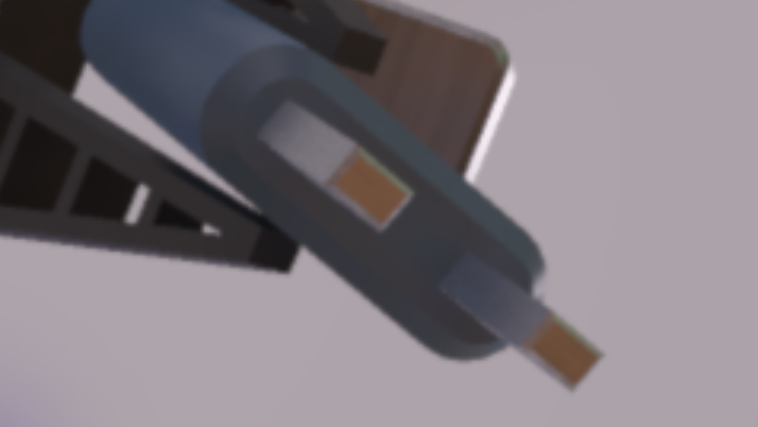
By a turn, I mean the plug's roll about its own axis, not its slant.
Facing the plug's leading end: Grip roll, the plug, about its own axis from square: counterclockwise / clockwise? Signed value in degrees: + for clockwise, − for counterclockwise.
+19

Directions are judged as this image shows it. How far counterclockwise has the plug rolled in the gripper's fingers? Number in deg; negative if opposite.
-19
